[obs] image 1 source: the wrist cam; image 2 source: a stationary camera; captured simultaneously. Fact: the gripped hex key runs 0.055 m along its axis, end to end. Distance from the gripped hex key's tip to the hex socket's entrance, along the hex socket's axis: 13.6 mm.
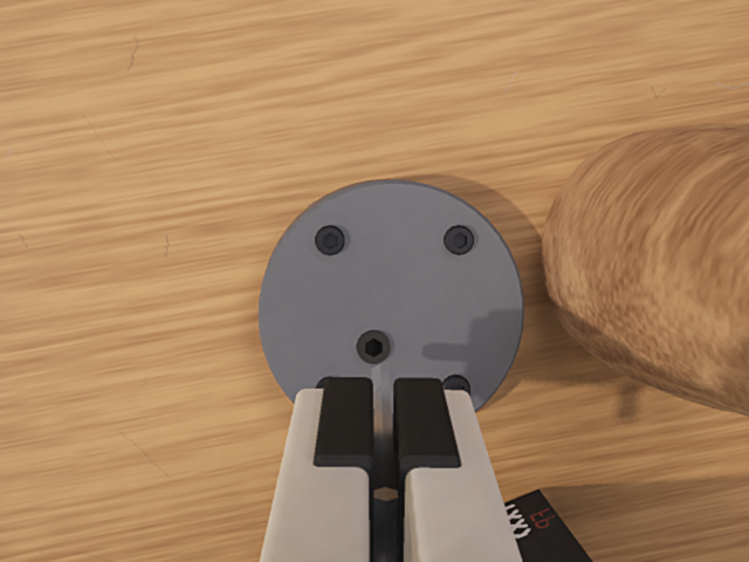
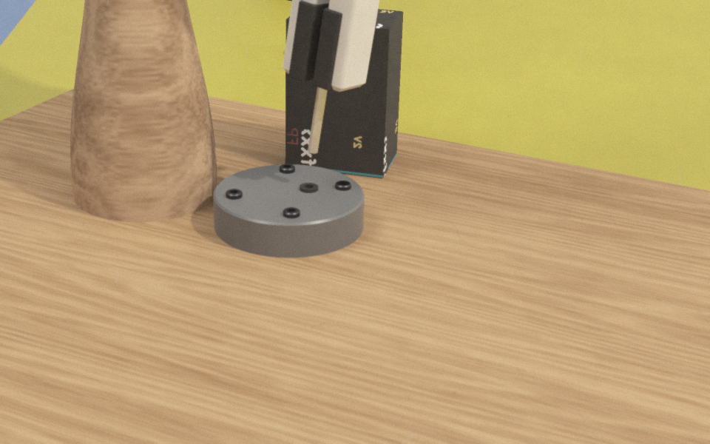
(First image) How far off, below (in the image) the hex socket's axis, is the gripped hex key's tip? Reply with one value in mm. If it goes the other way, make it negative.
+2
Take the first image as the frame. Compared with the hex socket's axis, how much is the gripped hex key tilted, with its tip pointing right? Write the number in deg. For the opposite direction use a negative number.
+5
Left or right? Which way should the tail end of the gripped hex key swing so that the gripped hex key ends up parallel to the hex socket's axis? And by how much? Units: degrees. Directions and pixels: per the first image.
right, 5°
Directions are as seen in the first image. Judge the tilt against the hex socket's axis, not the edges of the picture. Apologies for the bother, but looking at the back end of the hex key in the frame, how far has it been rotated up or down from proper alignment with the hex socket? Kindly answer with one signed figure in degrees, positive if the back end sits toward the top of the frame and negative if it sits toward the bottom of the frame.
-6°
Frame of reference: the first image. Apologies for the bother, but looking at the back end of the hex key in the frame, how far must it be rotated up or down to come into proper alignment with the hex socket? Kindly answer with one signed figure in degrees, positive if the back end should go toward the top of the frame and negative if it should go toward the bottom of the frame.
+6°
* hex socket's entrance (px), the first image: x=373, y=347
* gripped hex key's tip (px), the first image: x=379, y=372
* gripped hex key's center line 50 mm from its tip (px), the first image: x=385, y=497
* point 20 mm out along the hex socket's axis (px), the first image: x=383, y=370
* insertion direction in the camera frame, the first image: [-0.09, -0.13, 0.99]
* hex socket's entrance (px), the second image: x=308, y=186
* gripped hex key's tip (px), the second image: x=312, y=152
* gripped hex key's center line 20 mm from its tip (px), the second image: x=320, y=103
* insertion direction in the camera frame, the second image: [-0.03, 0.91, 0.42]
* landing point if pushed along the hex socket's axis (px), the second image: x=312, y=184
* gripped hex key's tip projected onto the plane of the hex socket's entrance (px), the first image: x=373, y=356
